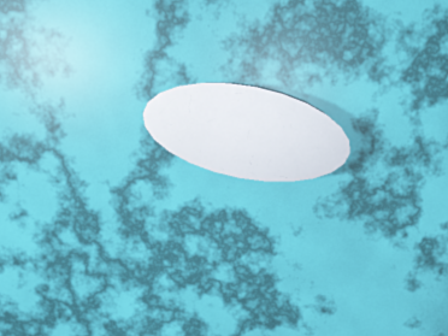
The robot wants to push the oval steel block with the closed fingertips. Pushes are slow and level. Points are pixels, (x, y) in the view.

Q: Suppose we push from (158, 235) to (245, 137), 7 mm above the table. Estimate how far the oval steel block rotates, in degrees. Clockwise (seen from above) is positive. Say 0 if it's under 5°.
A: 0
